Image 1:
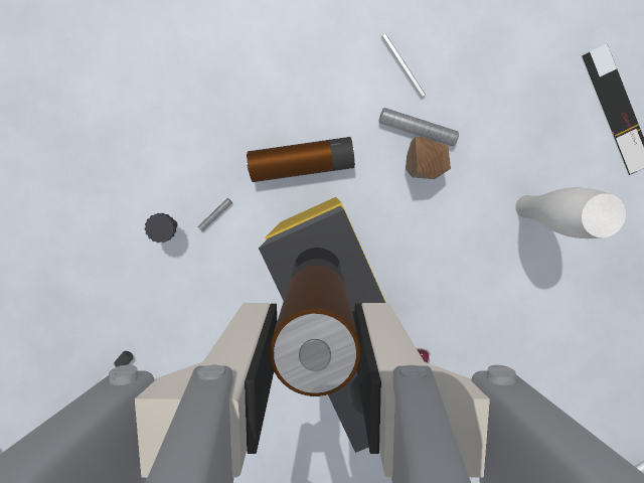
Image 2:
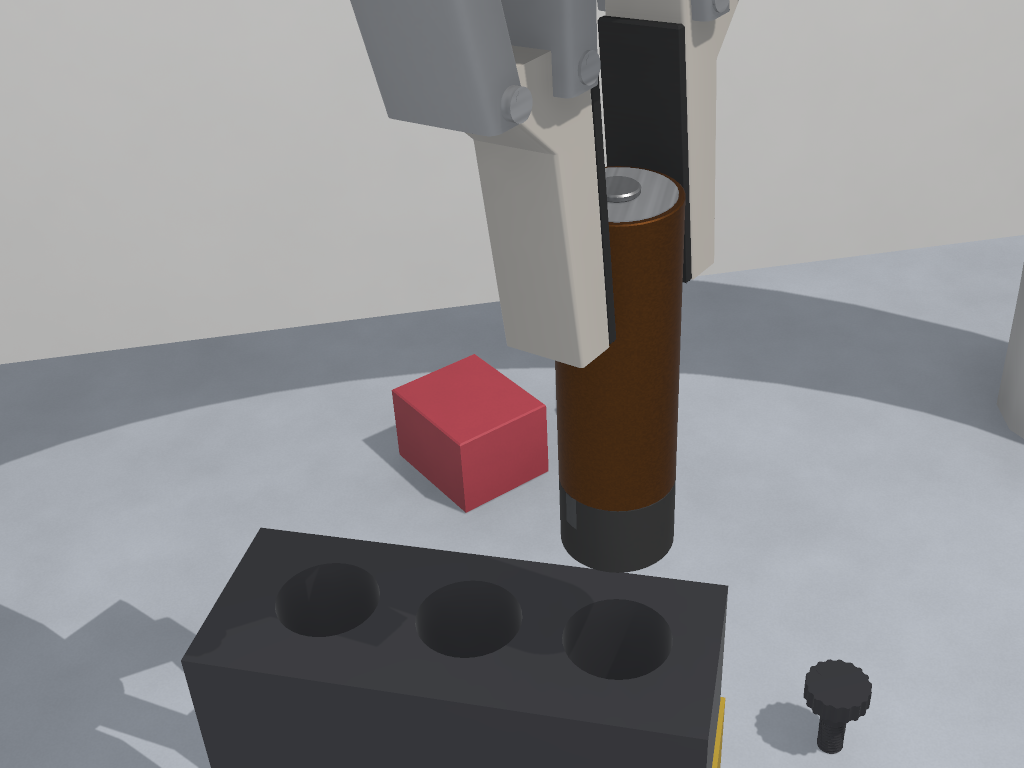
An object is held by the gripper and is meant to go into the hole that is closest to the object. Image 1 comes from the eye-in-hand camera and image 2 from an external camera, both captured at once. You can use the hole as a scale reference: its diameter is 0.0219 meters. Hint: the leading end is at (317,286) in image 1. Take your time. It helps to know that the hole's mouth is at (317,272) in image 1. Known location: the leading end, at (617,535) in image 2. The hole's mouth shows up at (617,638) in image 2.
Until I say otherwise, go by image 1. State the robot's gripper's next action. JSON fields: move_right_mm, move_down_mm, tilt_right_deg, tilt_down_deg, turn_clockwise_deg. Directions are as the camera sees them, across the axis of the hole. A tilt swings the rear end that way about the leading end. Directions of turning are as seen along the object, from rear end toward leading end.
{"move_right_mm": -0.2, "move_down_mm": 0.1, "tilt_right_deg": 0, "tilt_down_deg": 0, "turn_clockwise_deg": 0}
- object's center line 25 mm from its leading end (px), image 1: (316,303)
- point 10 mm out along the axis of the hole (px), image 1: (316,277)
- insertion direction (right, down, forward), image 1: [0.00, -0.13, 0.99]
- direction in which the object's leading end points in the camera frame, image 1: [0.00, -0.13, 0.99]
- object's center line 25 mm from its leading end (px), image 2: (617,427)
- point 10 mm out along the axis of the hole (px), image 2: (617,601)
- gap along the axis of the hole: 27 mm
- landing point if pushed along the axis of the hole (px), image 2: (617,638)
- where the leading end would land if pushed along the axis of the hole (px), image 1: (317,272)
